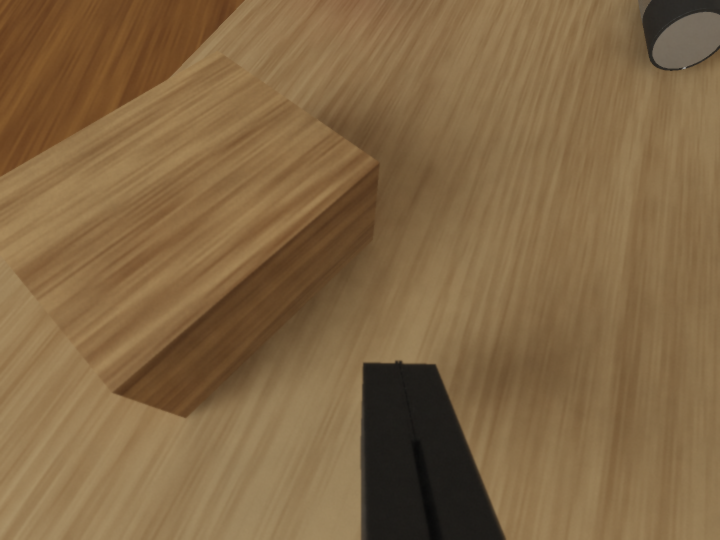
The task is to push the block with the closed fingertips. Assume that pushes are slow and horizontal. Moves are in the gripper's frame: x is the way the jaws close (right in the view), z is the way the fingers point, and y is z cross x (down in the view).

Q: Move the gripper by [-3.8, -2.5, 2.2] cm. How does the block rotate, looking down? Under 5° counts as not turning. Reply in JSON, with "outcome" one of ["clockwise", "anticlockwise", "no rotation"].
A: {"outcome": "no rotation"}
